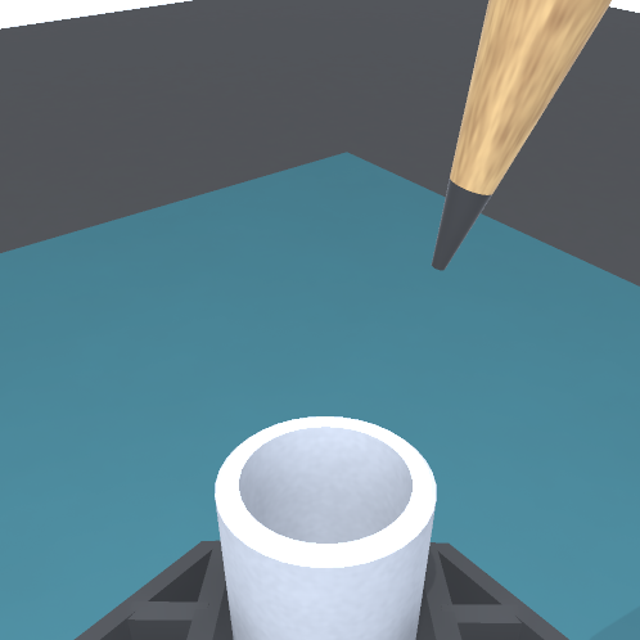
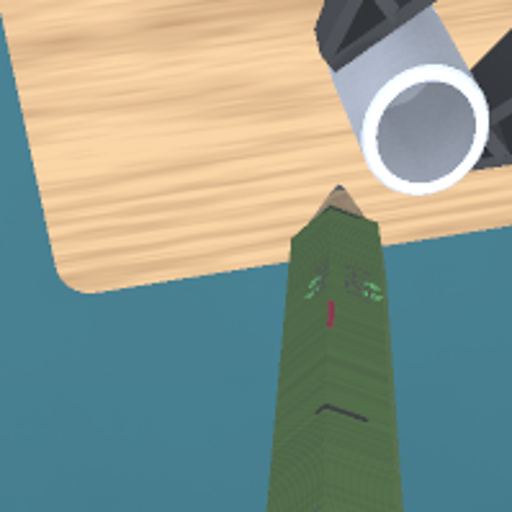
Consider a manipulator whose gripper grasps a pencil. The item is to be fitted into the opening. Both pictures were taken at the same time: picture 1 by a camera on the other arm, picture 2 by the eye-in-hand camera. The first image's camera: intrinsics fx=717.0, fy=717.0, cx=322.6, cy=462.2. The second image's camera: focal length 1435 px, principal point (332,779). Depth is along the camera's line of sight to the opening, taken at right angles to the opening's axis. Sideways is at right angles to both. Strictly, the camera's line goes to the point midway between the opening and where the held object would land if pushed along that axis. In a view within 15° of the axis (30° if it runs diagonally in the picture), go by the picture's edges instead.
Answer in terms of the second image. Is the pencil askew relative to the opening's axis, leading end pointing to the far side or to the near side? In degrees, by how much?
far side, 15°
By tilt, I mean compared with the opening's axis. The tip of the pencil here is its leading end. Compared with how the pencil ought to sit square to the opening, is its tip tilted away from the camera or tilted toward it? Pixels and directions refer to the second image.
Away from the camera
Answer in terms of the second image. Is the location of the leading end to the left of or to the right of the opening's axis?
left
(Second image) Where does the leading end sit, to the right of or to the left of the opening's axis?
left
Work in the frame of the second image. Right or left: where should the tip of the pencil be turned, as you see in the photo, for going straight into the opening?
left
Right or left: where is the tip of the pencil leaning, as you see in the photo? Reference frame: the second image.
right
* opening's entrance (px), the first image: (325,480)
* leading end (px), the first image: (438,266)
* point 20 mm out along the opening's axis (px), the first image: (327,224)
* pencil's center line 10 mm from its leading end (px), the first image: (492,133)
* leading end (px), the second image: (339,189)
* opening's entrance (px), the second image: (426,133)
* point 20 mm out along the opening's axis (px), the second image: (462,208)
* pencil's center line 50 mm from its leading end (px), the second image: (338,337)
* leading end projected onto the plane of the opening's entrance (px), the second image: (322,143)
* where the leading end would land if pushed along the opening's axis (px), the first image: (422,398)
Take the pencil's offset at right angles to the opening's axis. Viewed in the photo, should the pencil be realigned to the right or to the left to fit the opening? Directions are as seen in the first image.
Left
